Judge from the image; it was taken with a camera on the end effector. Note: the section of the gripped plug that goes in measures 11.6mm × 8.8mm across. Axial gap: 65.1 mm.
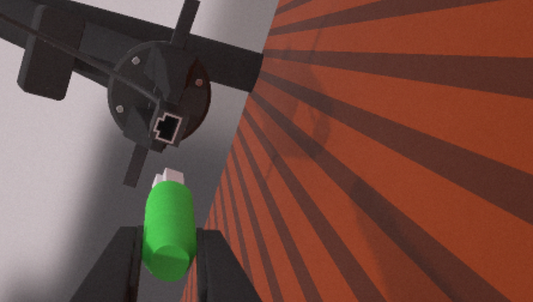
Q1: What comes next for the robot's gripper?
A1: It's lined up and straight, so guide it straight in.
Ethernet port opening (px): [168, 128]
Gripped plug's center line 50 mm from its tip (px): [169, 259]
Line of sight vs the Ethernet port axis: 18°
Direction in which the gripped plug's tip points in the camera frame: [0.05, -0.37, 0.93]
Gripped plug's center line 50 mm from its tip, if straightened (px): [169, 259]
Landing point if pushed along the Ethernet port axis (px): [168, 128]
